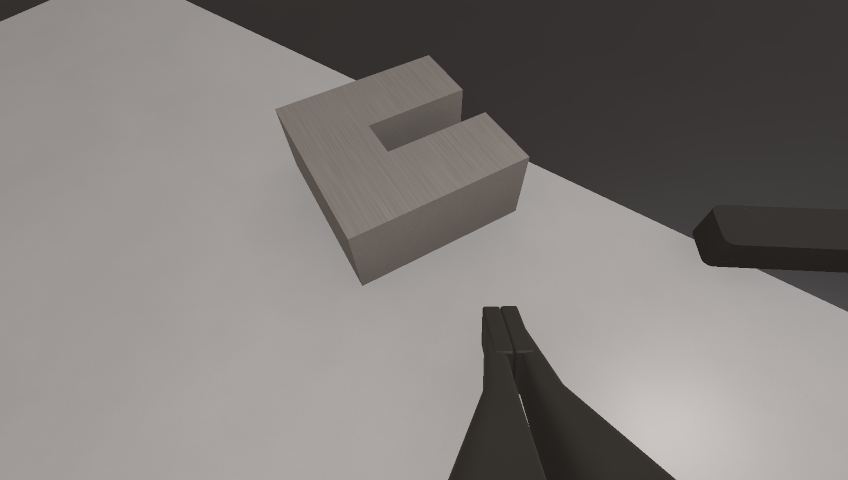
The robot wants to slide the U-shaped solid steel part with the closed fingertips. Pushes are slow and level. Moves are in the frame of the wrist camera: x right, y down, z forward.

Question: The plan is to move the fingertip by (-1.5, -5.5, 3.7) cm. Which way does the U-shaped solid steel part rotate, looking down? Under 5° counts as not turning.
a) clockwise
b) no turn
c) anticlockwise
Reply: c

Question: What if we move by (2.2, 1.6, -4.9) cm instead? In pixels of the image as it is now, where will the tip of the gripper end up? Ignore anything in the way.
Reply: (632, 439)
